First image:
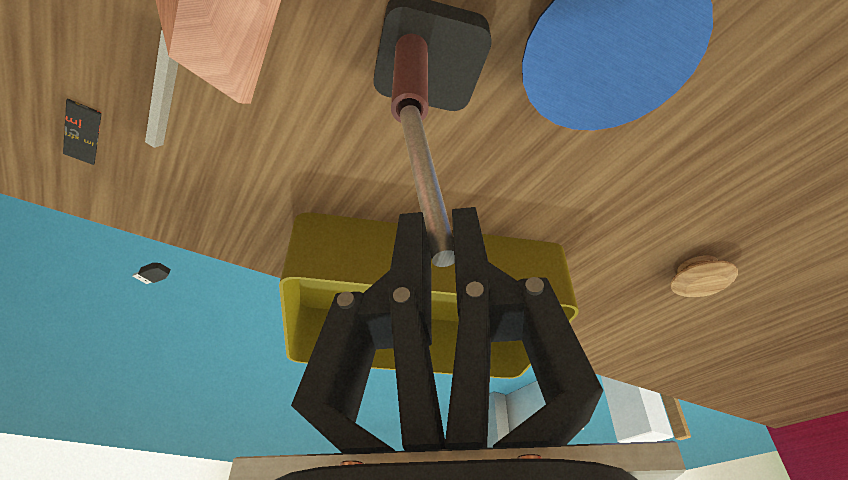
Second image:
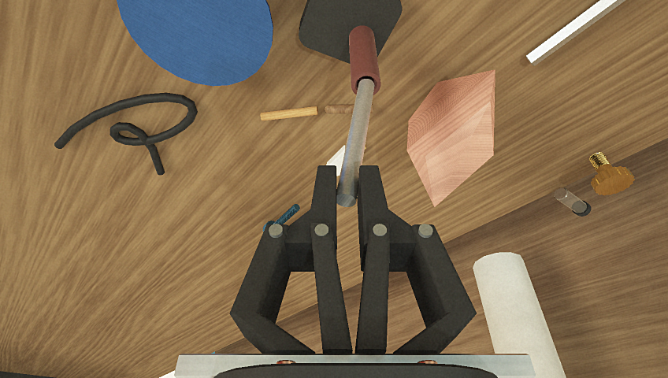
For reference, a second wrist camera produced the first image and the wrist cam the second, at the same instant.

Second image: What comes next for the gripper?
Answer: Tilt the held cylinder's rear end 9 degrees to the right, pivoting on its leading end. Move the held cylinder 1.0 mm away from the viewer. Then push it straight in.

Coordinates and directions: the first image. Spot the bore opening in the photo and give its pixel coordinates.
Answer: (409, 109)

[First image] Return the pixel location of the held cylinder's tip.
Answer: (409, 114)

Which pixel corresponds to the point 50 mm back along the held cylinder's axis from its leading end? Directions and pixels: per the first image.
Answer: (430, 197)

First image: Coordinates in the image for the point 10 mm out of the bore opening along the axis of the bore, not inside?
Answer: (409, 124)

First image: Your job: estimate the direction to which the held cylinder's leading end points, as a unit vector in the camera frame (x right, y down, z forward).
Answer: [-0.16, -0.76, 0.63]

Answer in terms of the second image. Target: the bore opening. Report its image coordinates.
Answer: (366, 85)

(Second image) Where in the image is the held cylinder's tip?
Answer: (366, 85)

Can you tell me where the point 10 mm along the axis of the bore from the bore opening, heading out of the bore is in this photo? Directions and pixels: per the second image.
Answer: (367, 96)

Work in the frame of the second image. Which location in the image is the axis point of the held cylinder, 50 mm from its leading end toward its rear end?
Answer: (354, 151)

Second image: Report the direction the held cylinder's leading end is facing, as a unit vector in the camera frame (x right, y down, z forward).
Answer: [0.16, -0.76, 0.62]

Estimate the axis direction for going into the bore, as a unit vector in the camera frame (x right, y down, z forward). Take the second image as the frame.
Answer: [0.00, -0.78, 0.63]

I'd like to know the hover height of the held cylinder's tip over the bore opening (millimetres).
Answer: 1.7 mm

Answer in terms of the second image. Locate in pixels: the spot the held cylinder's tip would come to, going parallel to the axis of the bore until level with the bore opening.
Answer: (366, 83)

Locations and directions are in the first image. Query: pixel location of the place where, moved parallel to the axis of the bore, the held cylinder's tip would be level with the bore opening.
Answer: (409, 111)
